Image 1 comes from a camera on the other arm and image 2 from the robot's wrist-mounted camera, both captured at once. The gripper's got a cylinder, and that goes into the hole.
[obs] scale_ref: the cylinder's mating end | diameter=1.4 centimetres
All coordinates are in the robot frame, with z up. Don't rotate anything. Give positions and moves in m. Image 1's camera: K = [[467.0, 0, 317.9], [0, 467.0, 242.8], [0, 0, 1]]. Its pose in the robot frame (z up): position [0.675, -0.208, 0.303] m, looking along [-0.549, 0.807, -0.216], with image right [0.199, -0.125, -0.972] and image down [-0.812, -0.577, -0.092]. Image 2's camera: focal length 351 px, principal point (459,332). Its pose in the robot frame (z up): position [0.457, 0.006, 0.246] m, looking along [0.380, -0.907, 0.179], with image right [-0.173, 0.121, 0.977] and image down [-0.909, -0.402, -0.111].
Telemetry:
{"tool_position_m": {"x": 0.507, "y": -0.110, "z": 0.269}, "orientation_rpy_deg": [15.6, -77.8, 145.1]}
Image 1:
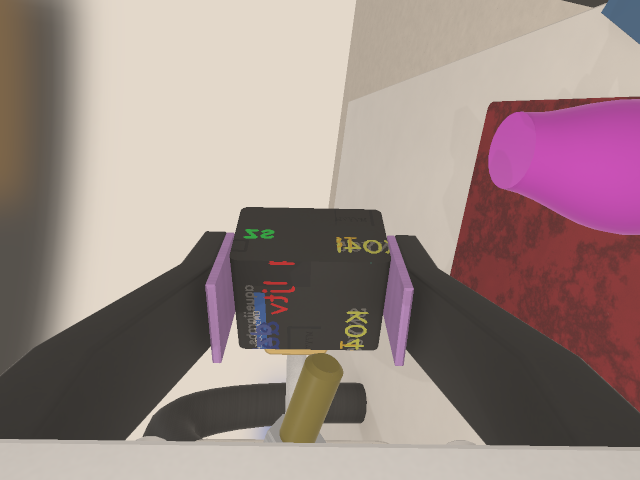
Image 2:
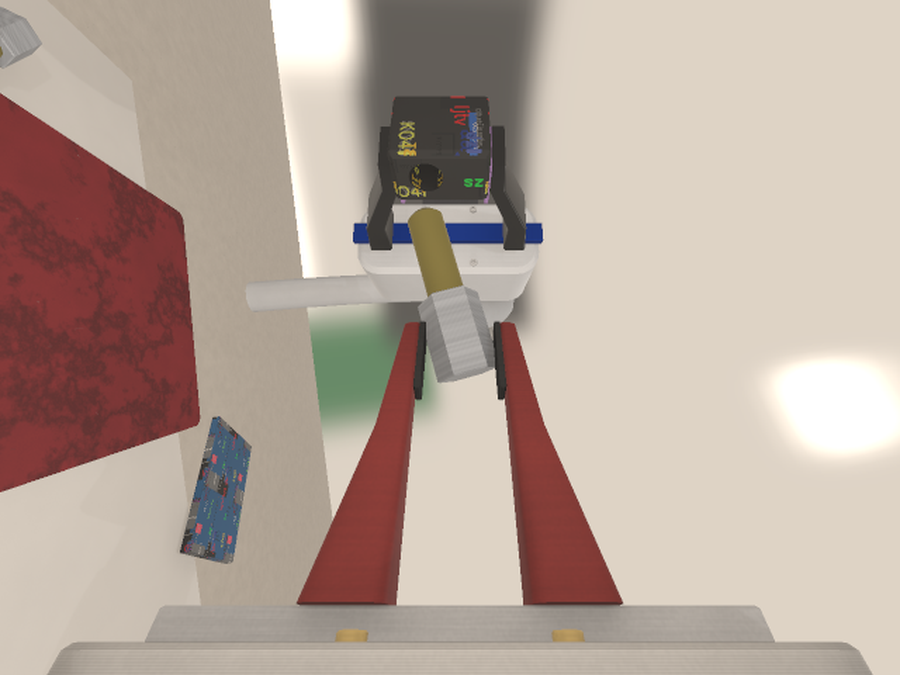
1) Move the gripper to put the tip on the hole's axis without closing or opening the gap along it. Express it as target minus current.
{"x": 0.000, "y": 0.000, "z": 0.000}
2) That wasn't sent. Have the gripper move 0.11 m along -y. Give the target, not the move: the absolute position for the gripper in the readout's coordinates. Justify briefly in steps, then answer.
Now at {"x": 0.507, "y": -0.110, "z": 0.269}
Move by {"x": 0.000, "y": -0.110, "z": 0.000}
x: 0.507 + 0.000 = 0.507
y: -0.110 - 0.110 = -0.220
z: 0.269 + 0.000 = 0.269
Answer: {"x": 0.507, "y": -0.220, "z": 0.269}
